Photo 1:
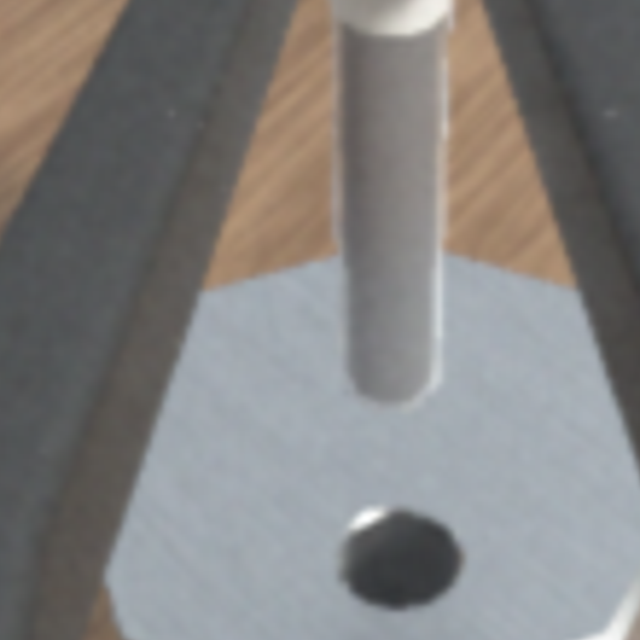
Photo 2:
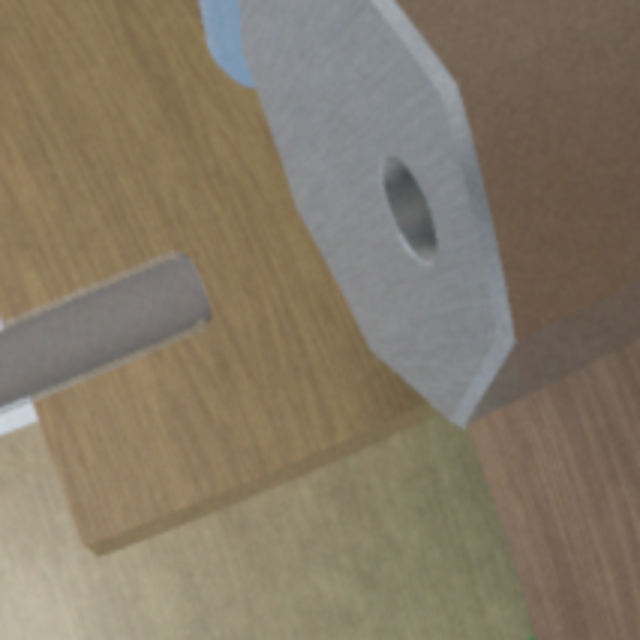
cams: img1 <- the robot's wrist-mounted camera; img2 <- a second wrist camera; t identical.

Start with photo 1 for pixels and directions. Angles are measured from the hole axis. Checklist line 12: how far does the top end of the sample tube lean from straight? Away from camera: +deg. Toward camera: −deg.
-4°
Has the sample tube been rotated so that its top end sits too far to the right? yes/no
yes
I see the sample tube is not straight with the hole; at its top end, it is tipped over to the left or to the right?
It is tipped to the right.
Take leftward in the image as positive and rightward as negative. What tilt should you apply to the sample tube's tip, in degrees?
-3°
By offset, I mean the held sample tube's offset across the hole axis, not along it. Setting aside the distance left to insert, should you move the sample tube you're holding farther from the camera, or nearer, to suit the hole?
Nearer
